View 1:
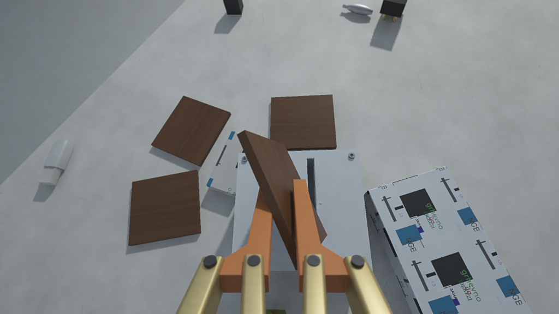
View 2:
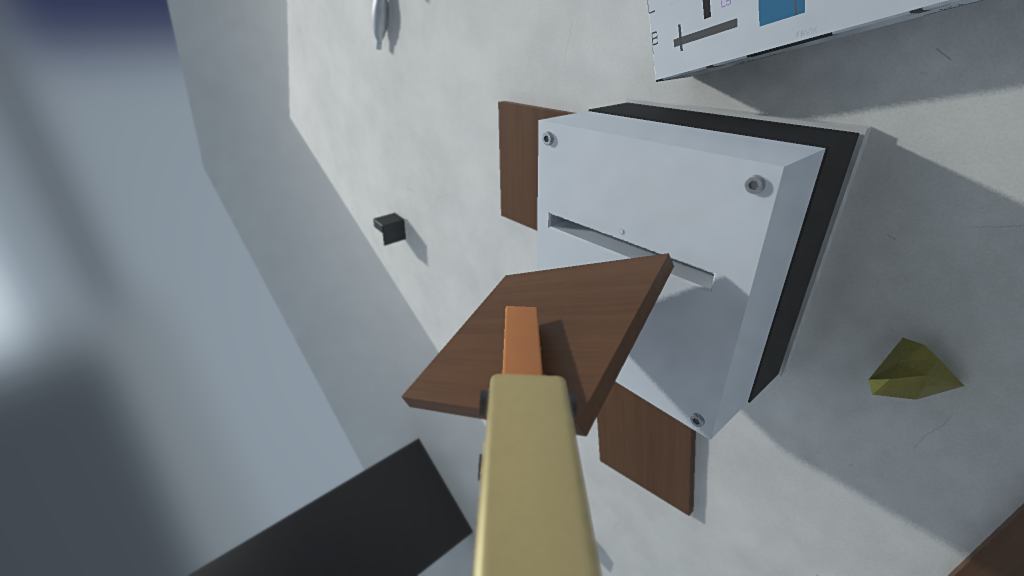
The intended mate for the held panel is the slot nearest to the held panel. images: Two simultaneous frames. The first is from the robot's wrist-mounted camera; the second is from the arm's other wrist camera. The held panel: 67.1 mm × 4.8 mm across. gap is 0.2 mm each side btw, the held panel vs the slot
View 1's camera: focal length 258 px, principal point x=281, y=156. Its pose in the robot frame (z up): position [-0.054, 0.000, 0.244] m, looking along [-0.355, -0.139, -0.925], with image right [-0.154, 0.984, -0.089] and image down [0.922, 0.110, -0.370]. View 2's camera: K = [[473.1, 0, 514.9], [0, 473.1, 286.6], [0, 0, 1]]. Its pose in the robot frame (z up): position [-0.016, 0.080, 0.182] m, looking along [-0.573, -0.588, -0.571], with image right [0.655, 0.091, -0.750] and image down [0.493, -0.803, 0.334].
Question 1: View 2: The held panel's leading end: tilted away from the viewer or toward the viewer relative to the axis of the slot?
away
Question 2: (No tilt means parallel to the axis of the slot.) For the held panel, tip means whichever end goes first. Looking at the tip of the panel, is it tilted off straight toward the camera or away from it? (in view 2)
Away
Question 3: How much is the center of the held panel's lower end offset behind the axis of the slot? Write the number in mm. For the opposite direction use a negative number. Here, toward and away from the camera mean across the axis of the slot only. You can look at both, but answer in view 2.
+9.2
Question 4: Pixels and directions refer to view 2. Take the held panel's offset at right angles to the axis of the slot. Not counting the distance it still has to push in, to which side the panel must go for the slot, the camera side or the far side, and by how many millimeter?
To the camera side, 9.2 mm.
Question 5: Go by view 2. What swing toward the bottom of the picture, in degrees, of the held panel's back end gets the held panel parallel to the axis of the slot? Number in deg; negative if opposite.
-21
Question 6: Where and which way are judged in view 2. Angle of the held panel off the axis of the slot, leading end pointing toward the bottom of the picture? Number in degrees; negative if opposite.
-21
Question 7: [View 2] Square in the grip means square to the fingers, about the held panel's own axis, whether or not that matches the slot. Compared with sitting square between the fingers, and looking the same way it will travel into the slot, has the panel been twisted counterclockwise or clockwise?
counterclockwise
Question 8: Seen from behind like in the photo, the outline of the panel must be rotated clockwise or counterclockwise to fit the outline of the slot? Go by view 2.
clockwise
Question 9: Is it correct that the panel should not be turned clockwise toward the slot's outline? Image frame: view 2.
No
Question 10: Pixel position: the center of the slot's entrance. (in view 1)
x=312, y=202
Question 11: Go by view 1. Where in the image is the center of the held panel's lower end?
x=302, y=189
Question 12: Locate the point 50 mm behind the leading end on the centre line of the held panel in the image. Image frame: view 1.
x=277, y=194
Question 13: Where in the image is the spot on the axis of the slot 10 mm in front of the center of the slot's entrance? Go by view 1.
x=312, y=199
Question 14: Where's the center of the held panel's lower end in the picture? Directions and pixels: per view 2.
x=578, y=271
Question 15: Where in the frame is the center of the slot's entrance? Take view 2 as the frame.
x=619, y=247
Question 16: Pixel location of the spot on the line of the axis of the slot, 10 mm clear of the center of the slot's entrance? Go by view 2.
x=600, y=255
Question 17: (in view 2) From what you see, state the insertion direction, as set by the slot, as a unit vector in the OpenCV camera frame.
[0.75, -0.33, 0.57]
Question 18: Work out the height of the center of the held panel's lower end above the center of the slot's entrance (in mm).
13.1 mm
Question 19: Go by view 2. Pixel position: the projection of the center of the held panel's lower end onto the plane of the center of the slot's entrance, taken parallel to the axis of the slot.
x=603, y=259
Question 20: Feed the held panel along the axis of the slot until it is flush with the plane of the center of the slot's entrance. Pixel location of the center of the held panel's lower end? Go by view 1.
x=302, y=194
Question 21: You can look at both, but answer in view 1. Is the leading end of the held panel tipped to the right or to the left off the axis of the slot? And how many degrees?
right, 14°
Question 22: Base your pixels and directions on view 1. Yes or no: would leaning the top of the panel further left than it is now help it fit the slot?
no
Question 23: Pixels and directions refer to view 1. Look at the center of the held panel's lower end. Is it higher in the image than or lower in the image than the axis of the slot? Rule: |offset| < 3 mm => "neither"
higher
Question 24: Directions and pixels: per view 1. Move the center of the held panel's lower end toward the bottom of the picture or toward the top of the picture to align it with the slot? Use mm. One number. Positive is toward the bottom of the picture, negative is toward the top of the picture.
+6.3
